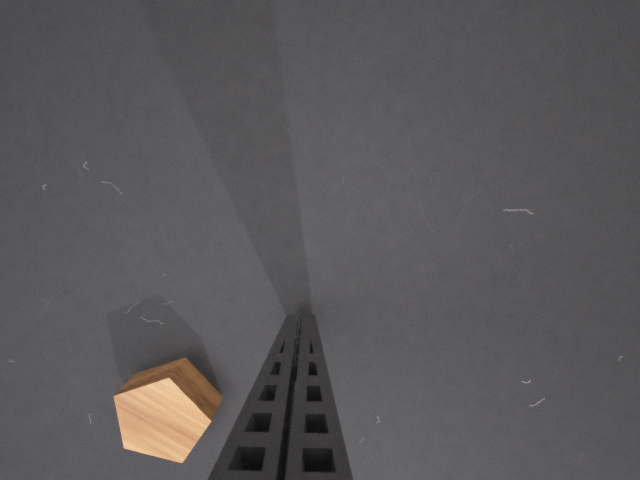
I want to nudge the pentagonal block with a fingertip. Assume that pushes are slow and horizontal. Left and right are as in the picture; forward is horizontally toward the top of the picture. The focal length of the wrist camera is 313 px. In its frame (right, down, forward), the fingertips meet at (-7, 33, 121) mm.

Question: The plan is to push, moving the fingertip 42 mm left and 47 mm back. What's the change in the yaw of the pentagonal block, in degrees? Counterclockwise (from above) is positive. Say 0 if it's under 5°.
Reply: -42

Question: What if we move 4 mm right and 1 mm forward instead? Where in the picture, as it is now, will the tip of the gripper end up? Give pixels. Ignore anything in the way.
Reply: (312, 322)

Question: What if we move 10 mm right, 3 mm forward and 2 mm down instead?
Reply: (327, 316)

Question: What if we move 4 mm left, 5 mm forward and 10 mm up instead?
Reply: (287, 325)

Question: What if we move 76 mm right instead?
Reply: (501, 326)

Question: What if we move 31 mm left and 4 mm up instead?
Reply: (219, 328)

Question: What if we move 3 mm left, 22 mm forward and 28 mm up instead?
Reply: (281, 298)
